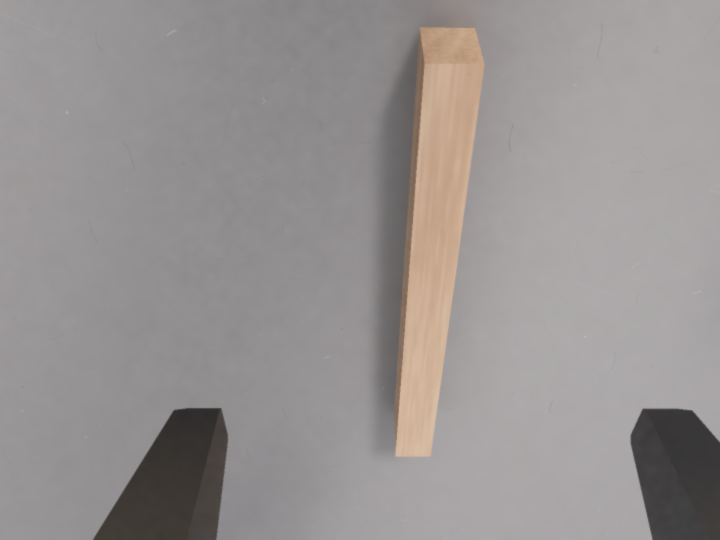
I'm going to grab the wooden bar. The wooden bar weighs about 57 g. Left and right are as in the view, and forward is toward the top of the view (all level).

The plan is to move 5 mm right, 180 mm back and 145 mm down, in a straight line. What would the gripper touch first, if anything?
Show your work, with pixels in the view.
Path of the gripper's tip: (430, 422) to (394, 384)
Height above the table: 155 mm to 11 mm
Nothing is in the way.
Answer: Nothing

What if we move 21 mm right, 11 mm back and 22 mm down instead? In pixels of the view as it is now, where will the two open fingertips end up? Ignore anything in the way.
(361, 359) and (700, 359)
